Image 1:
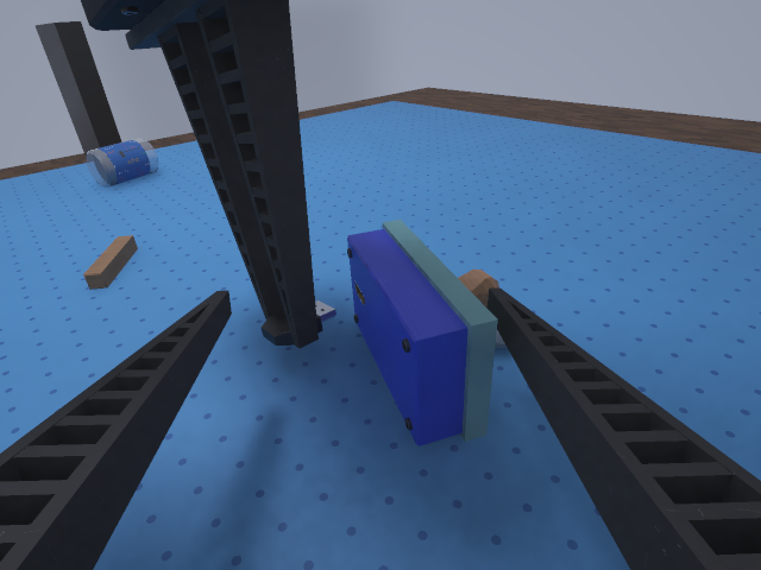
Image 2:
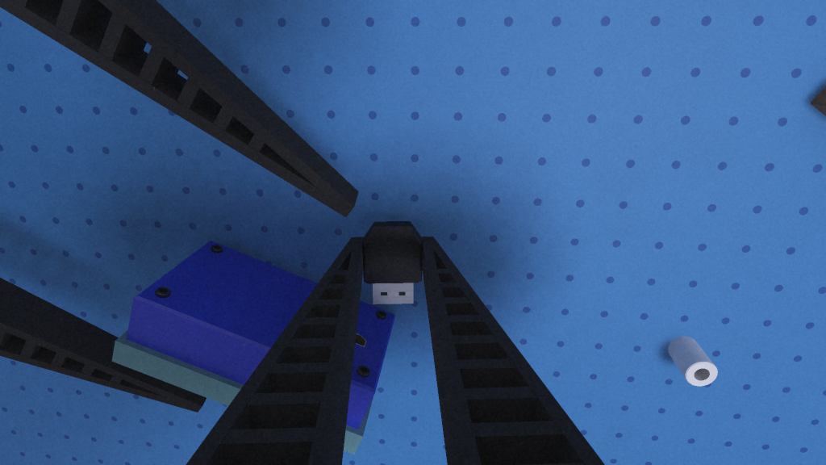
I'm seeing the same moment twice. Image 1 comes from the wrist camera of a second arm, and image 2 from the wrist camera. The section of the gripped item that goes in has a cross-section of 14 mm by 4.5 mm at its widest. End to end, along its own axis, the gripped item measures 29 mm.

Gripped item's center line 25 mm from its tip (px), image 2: (392, 235)

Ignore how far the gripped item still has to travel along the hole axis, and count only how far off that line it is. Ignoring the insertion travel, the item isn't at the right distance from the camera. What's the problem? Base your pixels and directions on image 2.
It's too far from the camera.
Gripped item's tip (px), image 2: (393, 301)
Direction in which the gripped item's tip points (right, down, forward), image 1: [0.77, -0.35, 0.53]
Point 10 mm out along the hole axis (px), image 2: (355, 311)
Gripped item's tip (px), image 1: (328, 308)

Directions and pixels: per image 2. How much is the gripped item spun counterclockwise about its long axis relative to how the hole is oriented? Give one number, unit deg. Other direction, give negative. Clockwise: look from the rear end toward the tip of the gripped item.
9

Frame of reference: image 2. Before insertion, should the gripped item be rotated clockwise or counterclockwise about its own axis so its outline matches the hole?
Clockwise
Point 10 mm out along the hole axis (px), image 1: (336, 299)

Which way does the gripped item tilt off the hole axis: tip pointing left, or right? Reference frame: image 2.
Right

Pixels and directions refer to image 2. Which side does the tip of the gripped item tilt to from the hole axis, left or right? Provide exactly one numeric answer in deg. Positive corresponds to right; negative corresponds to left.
21
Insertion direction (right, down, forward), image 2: [-0.37, 0.85, 0.38]
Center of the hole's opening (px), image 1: (360, 294)
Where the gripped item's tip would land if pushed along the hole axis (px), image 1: (355, 302)
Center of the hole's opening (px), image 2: (345, 334)
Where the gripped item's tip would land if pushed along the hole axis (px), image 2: (381, 328)

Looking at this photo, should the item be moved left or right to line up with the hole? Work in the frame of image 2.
It should be moved left.

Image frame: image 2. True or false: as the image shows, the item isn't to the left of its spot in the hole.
True
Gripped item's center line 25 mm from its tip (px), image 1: (277, 332)
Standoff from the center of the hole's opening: 12.5 mm

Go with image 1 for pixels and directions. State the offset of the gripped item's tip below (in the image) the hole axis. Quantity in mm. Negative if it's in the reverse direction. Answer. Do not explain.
3.2

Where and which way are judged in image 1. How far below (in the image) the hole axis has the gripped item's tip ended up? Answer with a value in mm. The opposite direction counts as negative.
3.2

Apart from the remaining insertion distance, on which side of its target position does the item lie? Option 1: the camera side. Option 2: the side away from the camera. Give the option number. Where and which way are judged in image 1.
2
